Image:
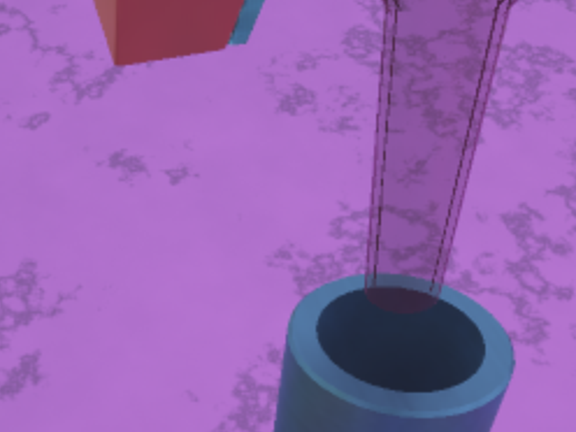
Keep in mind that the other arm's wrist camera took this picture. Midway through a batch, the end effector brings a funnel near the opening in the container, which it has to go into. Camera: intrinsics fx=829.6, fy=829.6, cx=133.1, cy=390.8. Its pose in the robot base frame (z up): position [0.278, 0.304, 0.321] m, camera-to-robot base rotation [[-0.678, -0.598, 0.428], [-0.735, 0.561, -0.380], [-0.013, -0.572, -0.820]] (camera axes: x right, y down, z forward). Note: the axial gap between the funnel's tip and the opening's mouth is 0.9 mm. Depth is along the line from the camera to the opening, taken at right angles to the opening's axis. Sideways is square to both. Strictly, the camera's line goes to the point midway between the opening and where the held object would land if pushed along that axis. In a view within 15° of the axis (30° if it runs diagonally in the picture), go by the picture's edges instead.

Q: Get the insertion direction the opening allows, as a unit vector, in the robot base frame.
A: [-0.15, 0.12, -0.98]
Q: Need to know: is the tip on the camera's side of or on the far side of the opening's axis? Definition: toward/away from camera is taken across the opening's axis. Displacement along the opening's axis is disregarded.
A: Far side
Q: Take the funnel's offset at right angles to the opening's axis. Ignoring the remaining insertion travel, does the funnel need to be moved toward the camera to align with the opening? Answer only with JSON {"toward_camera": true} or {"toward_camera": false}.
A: {"toward_camera": true}
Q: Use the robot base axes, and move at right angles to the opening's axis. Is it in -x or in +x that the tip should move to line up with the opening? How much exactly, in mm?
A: 3.3 mm -x
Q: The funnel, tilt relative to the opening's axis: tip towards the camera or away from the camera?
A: Away
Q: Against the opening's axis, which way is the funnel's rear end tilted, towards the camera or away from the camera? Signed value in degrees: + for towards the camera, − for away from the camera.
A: 3.2
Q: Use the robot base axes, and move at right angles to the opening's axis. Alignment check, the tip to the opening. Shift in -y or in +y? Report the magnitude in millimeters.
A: 5.0 mm +y
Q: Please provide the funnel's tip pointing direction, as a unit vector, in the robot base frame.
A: [-0.18, 0.04, -0.98]
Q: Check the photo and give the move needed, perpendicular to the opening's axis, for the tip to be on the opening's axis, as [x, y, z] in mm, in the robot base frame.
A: [-3.3, 5.0, 1.1]
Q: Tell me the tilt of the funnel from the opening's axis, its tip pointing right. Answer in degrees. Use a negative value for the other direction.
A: 3.8
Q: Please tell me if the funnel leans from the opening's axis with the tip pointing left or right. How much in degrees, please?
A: 3.8 degrees right
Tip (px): (401, 289)
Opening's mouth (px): (399, 335)
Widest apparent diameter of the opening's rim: 171 px
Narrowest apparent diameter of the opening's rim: 102 px
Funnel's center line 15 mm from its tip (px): (423, 153)
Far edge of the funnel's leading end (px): (407, 267)
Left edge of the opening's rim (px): (318, 318)
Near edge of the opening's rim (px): (386, 389)
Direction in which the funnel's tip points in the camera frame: [0.11, 0.70, 0.71]
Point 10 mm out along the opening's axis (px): (422, 247)
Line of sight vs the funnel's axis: 51.5 degrees
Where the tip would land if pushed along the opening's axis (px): (399, 297)
